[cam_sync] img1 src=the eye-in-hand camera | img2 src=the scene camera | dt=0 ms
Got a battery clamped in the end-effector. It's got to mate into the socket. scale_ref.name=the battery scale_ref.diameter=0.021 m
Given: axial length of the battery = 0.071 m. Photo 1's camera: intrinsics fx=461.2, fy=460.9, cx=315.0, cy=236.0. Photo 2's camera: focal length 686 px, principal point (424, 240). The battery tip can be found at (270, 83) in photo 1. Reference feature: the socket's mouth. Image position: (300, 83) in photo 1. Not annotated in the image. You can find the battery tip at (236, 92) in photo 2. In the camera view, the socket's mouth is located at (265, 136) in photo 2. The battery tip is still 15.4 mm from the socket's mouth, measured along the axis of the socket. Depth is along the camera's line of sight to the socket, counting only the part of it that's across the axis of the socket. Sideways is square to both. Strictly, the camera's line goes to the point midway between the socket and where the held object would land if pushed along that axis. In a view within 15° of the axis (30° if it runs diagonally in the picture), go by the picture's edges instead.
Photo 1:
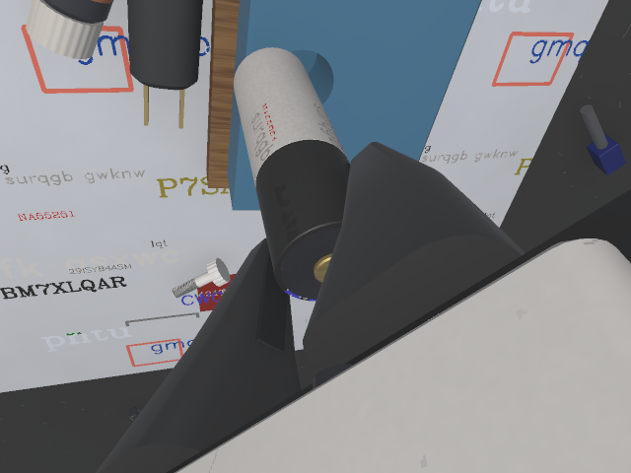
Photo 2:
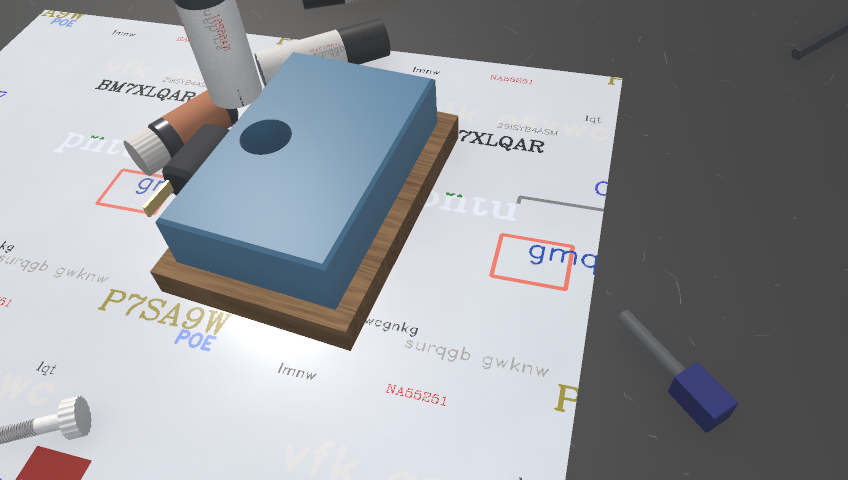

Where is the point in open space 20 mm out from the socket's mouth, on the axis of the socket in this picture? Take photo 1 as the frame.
(314, 114)

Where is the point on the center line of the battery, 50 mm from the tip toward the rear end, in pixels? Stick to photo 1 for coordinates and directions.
(308, 195)

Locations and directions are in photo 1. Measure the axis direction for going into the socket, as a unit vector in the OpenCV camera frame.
[-0.22, -0.68, 0.70]

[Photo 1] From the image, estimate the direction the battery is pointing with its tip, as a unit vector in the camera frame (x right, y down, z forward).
[-0.23, -0.69, 0.69]

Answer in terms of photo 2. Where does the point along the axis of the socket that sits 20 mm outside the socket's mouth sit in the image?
(254, 98)

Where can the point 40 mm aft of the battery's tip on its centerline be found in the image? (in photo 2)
(207, 6)

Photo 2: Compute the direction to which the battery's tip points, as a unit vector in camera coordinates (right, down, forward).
[0.05, 0.62, 0.79]

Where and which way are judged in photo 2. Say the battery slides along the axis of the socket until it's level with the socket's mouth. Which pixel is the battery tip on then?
(246, 121)

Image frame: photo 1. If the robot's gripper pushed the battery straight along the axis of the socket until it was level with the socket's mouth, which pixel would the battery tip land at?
(263, 61)

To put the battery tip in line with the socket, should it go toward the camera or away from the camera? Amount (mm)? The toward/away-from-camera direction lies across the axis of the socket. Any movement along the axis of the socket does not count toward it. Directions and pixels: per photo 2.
Toward, 13.1 mm

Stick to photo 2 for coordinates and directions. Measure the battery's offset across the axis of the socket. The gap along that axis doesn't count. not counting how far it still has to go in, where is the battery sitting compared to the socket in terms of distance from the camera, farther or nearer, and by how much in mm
farther, 13.1 mm

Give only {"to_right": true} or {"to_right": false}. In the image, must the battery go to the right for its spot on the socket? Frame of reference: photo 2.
{"to_right": true}

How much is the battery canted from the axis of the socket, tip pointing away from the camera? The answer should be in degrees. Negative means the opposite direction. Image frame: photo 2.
1

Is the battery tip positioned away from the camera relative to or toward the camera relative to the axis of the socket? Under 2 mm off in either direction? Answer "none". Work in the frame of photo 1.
Toward

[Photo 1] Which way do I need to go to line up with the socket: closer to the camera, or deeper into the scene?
Deeper into the scene.
